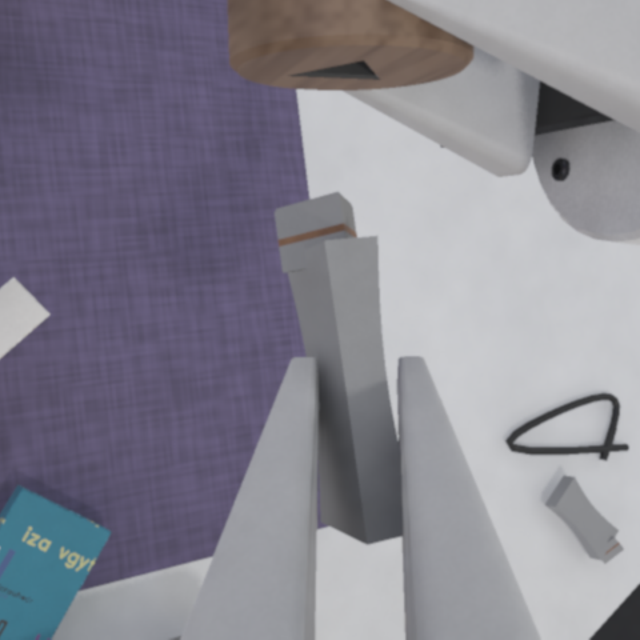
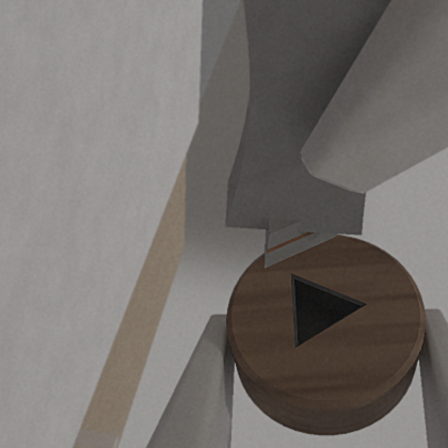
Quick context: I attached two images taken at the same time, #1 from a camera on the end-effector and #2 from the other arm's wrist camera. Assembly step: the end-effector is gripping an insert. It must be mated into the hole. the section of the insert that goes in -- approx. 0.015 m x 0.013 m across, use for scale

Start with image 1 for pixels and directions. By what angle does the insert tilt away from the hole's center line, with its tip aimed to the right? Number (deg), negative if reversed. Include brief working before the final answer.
Tip at (321, 201)
50 mm back along its center line: (362, 488)
If it were straight, that would be at (329, 482)
The difference has a component of 32.5 px to the right
At about 5.72 px/mm, that's 32.5 / 5.72 = 5.7 mm
Its tail end leans asin(5.7 / 50) = 7° that way, so its tip points to the left
Final answer: -7
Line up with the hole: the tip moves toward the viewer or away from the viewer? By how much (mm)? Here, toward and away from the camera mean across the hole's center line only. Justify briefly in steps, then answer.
Image 1: tip at (321, 201), hole at (343, 72)
Image 2: tip at (289, 234), hole at (317, 307)
Let g be the gap along the axis, d the offset away from image 1's camera, and s the offset to the right in image 1
s ≈ -4.3 mm
In image 1 it looks 21.6 mm out along the axis: 0.98 g + 0.19 d = 21.6
In image 2 it looks -4.7 mm across the axis (right is positive): -0.94 d + 0.35 s = -4.7
Solving: g = 21.4 mm, d = 3.4 mm
Final answer: Toward, 3.4 mm
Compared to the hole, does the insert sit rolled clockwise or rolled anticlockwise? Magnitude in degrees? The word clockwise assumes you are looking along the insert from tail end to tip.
Clockwise, 3 deg
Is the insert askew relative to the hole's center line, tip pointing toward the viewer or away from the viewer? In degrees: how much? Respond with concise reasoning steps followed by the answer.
If it were straight, the insert would be seen about 88° from end-on
It's seen about 80° from end-on
Its tail end leans 88 - 80 = 8° toward the viewer, so its tip points away from the viewer
Final answer: Away, 8 deg
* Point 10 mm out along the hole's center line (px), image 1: (344, 132)
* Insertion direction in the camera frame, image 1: [-0.02, -1.00, -0.07]
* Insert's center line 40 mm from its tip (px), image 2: (323, 63)
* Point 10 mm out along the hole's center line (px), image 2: (316, 281)
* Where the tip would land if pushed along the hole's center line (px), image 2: (294, 296)
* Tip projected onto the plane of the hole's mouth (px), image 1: (318, 76)
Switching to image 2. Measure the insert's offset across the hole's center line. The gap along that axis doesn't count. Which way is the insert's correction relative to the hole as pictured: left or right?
Right
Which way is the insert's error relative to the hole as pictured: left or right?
Left
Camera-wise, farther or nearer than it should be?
Farther
